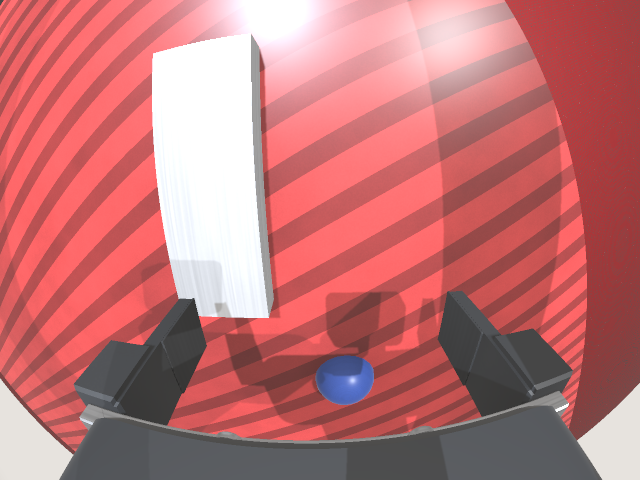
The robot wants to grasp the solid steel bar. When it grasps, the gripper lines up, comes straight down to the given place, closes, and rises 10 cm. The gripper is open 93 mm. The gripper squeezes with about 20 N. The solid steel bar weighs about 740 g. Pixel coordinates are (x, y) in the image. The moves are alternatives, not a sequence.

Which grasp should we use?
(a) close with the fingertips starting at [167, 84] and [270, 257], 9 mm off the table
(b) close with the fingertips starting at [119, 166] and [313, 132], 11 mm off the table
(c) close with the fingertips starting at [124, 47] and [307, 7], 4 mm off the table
(b)

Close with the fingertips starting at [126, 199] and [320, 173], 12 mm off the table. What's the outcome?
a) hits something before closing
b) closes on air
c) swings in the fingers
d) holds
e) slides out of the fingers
d

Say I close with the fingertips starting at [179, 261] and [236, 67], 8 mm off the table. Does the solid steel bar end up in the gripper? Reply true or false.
false

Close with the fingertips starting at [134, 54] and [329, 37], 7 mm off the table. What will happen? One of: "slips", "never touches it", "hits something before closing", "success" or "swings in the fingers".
swings in the fingers

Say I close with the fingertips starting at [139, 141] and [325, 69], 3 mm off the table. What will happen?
It swings in the fingers, since they grip too far from its center of mass.

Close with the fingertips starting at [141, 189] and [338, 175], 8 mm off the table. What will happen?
It's held firmly, and lifts cleanly.

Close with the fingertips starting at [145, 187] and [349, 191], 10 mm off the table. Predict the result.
It's held firmly, and lifts cleanly.

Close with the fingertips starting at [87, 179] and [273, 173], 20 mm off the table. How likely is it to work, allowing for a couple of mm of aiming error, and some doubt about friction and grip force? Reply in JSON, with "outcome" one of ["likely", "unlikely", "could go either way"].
{"outcome": "unlikely"}

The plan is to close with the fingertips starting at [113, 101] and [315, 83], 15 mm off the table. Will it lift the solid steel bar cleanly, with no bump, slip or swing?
No
